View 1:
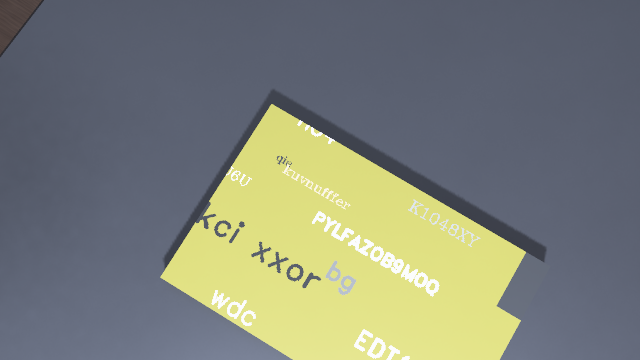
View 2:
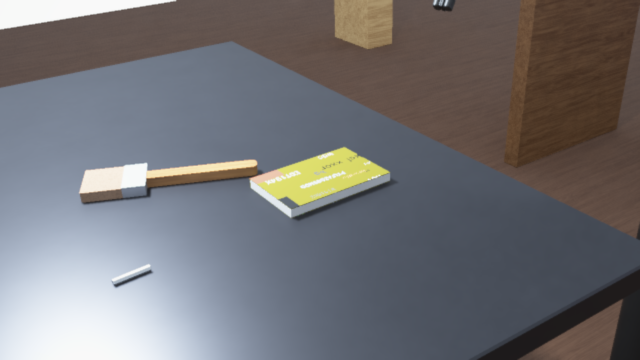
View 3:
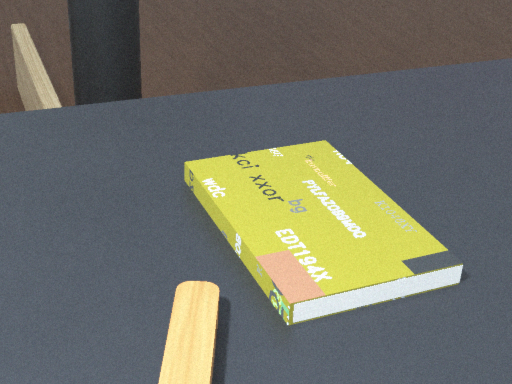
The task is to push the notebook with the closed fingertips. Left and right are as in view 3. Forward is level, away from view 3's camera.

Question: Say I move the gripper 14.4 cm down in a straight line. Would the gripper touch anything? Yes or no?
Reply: No
